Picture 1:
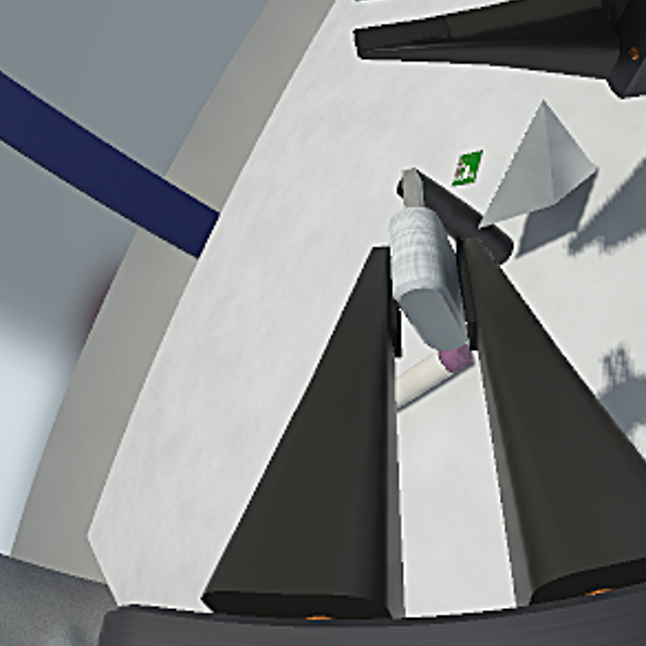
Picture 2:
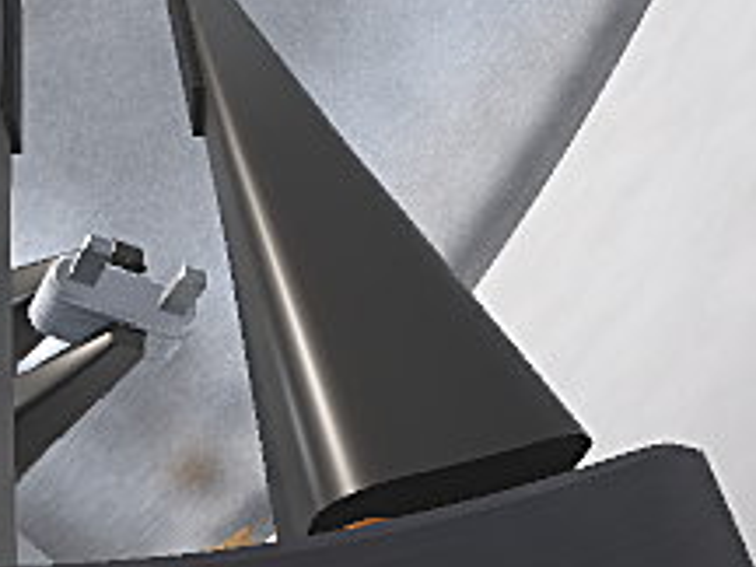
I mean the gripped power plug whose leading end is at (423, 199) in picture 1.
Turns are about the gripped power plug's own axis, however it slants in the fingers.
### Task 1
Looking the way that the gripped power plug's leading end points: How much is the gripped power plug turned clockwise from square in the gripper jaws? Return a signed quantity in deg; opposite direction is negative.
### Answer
-13
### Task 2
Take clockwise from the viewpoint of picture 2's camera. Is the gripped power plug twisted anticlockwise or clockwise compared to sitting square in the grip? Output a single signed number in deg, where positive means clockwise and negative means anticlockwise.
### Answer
13
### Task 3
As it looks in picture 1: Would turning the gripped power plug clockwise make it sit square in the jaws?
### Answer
yes
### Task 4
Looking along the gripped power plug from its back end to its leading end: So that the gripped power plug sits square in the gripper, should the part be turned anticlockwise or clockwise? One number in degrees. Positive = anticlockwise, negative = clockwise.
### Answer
-13
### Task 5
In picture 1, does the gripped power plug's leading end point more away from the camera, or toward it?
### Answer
away
